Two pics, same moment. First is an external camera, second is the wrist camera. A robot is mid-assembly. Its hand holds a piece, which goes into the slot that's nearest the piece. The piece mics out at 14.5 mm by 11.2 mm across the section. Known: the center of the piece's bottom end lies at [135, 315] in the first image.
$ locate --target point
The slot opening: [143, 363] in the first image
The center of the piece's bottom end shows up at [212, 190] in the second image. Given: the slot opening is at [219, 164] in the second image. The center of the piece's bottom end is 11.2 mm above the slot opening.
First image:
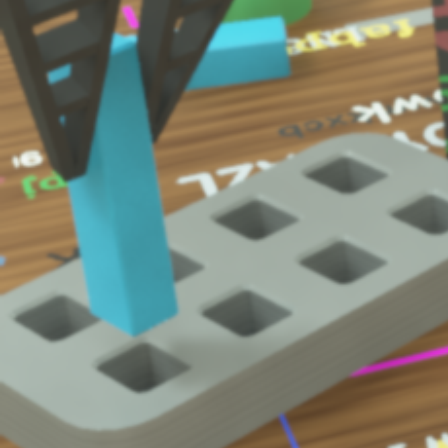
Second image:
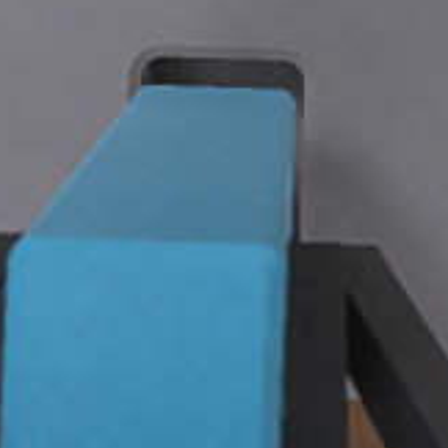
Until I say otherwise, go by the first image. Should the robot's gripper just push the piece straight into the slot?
Yes. It's lined up and straight, so guide it straight in.
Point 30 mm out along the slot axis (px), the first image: [120, 229]
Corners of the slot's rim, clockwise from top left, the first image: [92, 363], [145, 336], [193, 364], [140, 392]
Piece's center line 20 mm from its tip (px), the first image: [119, 224]
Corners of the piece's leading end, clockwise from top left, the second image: [146, 93], [285, 98], [279, 288], [139, 283]
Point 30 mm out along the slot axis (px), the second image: [198, 239]
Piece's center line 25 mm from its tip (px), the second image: [190, 261]
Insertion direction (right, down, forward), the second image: [0.00, 0.08, 1.00]
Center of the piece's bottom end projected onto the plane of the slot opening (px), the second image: [219, 166]
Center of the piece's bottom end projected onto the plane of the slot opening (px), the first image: [143, 364]
